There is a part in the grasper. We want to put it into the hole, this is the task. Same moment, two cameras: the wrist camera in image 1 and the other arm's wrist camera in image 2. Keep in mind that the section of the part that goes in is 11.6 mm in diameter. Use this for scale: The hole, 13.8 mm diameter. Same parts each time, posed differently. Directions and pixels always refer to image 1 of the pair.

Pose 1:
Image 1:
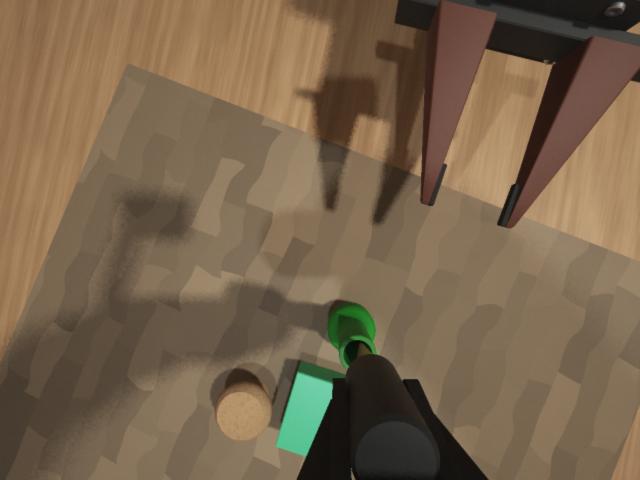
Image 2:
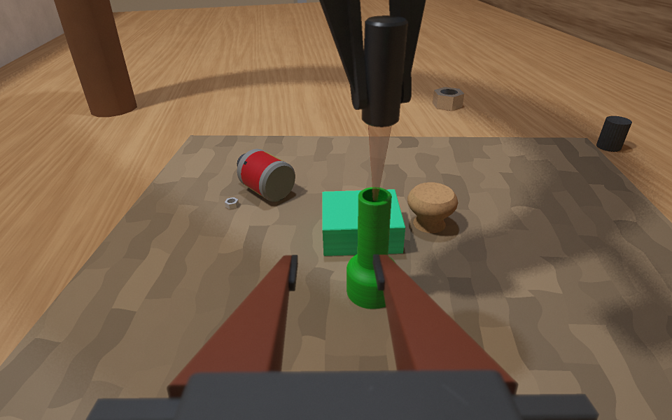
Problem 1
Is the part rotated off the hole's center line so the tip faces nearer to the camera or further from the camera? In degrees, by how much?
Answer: 1° further
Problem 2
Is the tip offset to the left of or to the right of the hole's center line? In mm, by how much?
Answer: 3 mm right
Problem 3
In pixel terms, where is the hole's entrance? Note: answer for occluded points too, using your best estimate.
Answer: [357, 354]

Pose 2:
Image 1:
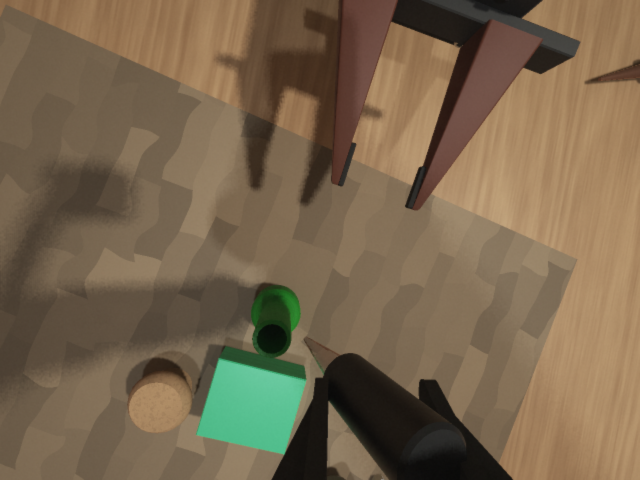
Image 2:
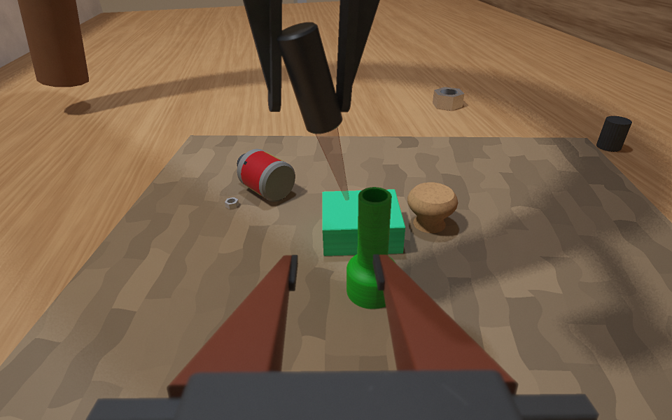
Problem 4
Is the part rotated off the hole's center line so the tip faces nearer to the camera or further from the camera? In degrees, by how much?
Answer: 1° nearer
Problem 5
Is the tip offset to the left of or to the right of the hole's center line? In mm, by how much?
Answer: 16 mm right
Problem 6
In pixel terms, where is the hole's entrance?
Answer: [271, 338]

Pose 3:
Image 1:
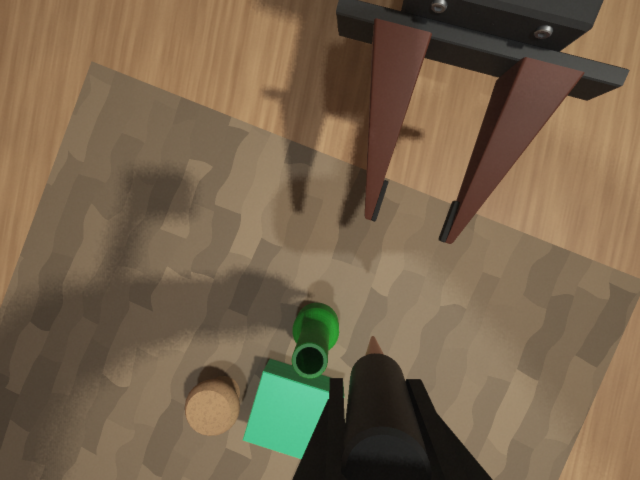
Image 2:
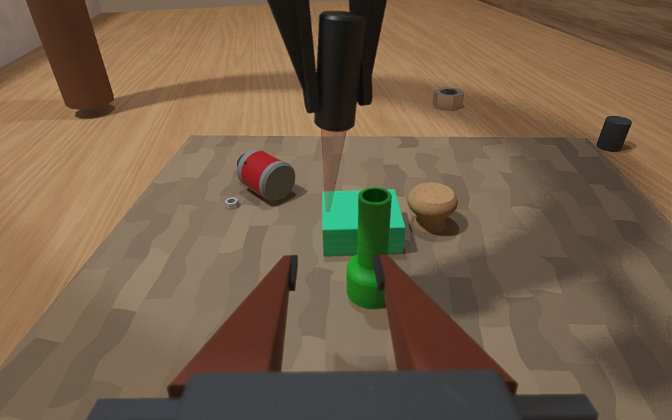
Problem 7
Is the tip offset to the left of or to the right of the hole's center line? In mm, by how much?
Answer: 31 mm right
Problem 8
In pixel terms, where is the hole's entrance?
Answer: [309, 360]

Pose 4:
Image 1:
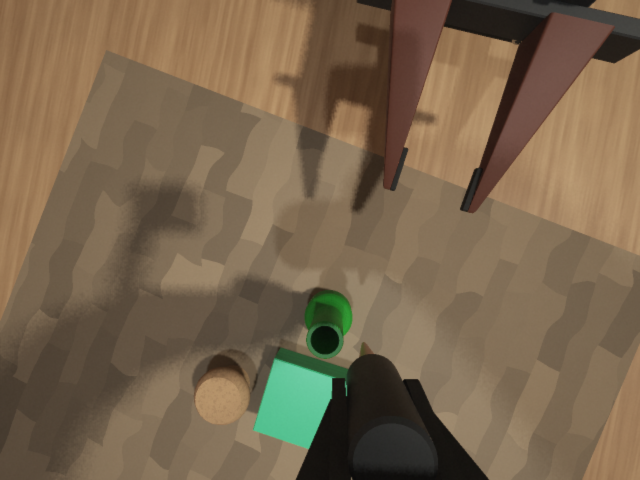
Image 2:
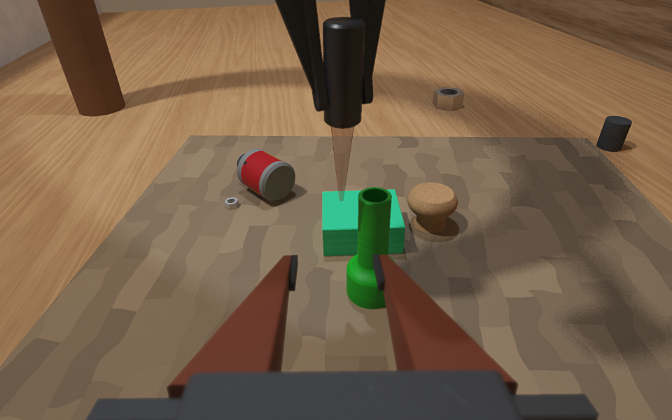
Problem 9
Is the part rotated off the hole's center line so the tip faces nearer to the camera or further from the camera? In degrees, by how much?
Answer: 2° further
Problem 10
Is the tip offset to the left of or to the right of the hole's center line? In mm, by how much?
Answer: 18 mm right
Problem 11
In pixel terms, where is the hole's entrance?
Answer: [324, 340]

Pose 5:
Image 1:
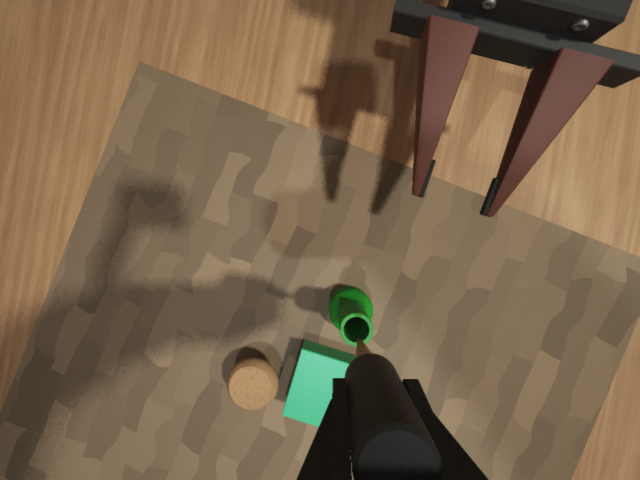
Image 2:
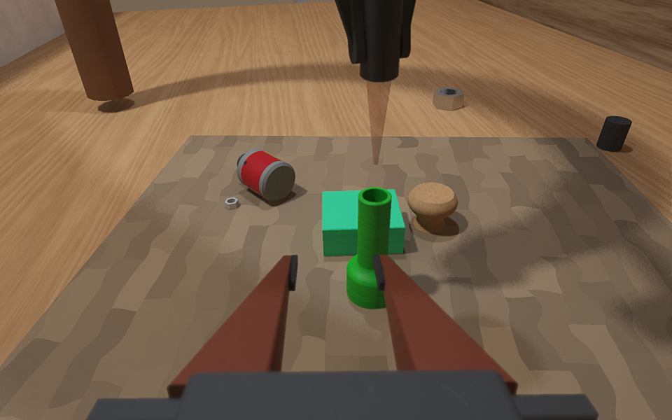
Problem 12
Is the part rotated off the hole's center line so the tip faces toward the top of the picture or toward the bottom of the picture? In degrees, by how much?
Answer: 0°
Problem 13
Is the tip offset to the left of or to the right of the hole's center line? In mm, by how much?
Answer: 0 mm
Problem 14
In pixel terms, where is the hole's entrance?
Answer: [356, 329]
